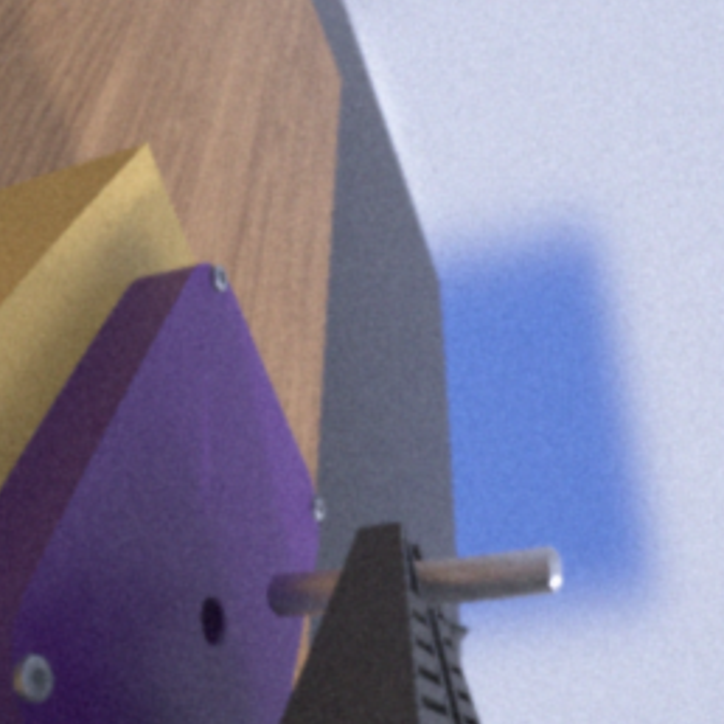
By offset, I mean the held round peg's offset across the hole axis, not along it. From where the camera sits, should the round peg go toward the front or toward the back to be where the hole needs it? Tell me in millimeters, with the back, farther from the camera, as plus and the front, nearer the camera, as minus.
-1.9 mm
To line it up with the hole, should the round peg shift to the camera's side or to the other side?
the camera's side
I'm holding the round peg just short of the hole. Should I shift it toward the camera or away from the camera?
I should shift it toward the camera.
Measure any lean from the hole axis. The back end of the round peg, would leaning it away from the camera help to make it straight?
Yes
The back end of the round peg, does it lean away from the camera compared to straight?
No
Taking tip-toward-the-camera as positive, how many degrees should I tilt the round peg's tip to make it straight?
3 degrees
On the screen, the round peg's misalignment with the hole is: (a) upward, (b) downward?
(a) upward
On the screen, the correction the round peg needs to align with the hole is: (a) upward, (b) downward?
(b) downward
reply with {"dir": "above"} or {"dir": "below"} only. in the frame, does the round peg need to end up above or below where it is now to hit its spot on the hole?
{"dir": "below"}
